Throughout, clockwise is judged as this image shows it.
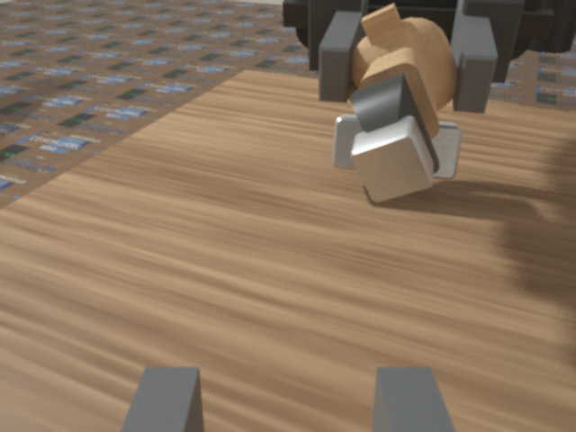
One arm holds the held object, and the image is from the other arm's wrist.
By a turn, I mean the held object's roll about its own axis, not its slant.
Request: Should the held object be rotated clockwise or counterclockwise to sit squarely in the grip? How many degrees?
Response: clockwise, 27°
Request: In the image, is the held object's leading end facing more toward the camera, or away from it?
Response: toward
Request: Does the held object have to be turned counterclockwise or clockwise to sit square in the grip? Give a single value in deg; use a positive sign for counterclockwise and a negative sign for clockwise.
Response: -27
